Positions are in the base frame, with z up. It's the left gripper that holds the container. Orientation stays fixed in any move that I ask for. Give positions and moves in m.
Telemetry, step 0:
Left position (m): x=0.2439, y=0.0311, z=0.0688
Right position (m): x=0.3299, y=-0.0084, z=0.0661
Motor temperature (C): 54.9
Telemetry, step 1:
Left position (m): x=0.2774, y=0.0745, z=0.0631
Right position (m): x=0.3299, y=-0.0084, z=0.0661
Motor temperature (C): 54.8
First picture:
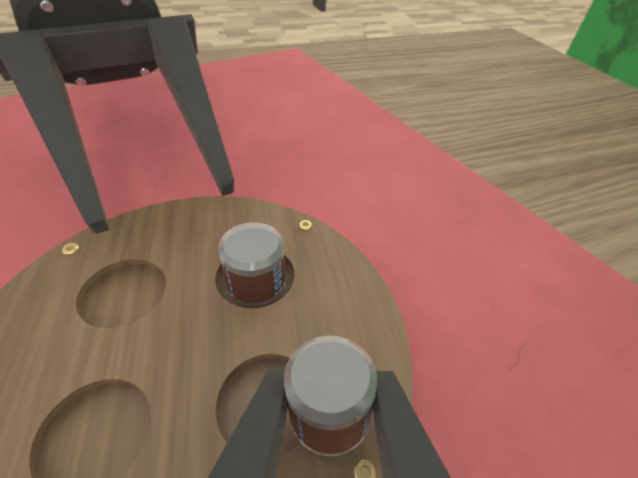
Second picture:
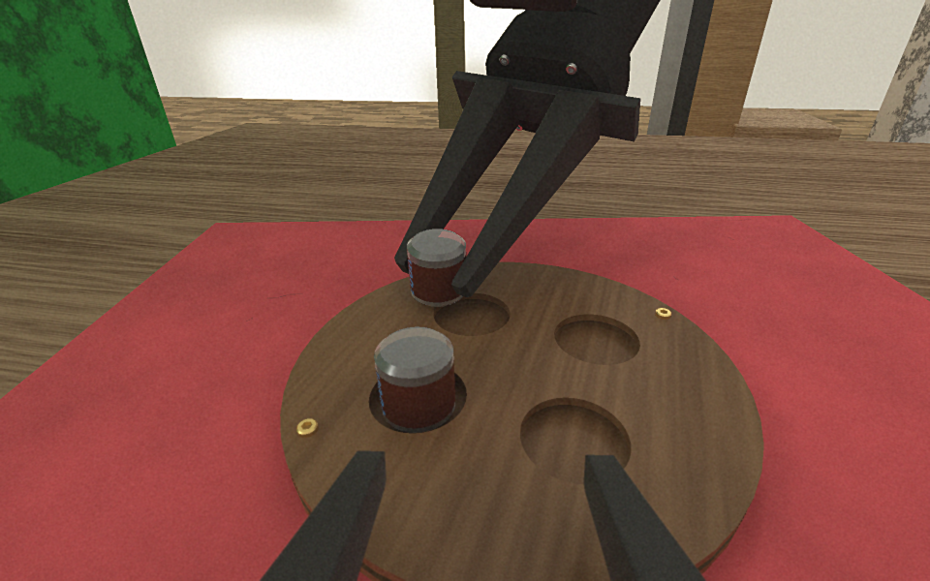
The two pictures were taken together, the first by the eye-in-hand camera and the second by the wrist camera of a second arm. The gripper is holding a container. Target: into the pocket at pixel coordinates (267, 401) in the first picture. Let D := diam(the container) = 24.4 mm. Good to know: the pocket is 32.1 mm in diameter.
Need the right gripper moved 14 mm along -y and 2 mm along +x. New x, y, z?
x=0.3319, y=-0.0224, z=0.0661
